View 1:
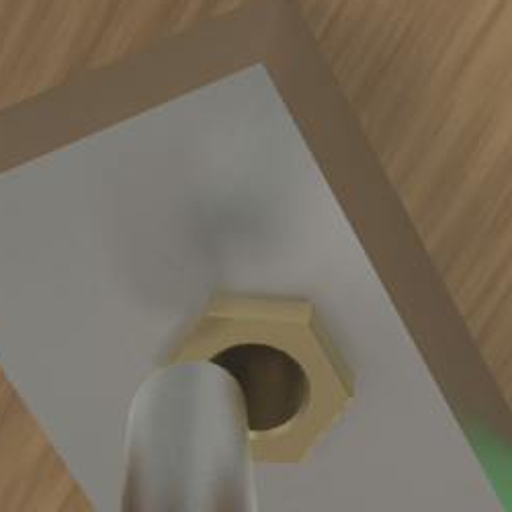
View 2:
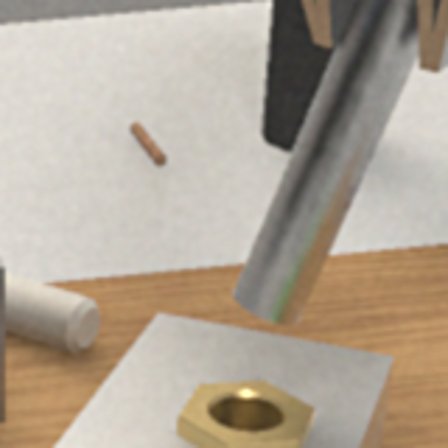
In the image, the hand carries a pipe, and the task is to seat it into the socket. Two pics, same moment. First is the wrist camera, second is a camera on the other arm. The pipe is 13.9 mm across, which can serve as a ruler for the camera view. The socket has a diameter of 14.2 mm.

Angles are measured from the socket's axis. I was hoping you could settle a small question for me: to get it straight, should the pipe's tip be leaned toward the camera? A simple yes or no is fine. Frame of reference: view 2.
No
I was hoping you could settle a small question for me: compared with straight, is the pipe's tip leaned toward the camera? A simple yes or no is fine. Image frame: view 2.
Yes
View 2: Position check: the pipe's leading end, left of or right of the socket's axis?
Right
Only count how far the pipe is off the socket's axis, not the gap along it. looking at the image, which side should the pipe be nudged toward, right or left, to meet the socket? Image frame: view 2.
left
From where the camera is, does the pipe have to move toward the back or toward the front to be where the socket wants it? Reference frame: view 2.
front
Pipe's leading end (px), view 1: (188, 415)
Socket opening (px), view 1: (253, 391)
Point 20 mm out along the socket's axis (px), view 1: (230, 497)
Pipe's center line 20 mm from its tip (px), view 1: (188, 498)
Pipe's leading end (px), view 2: (266, 306)
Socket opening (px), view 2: (247, 410)
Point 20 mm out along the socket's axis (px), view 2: (255, 317)
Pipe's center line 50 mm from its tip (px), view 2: (371, 63)
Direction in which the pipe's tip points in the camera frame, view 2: [-0.33, 0.85, 0.42]
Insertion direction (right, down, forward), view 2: [-0.03, 0.88, 0.46]
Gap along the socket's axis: 17.3 mm
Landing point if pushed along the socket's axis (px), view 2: (259, 384)
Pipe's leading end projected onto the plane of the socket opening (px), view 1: (212, 330)
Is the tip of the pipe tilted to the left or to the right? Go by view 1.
The tip is tilted to the left.
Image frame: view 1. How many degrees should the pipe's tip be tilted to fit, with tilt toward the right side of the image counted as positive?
8°
